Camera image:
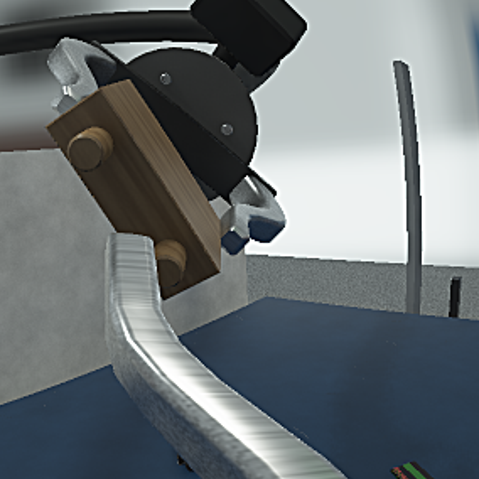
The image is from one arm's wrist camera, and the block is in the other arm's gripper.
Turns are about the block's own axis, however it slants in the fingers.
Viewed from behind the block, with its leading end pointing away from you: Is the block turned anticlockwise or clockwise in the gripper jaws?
anticlockwise
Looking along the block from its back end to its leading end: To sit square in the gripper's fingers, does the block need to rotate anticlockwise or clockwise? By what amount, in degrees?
clockwise, 18 degrees
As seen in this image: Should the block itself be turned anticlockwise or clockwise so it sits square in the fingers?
anticlockwise
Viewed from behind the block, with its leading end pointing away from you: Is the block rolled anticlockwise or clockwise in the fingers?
anticlockwise
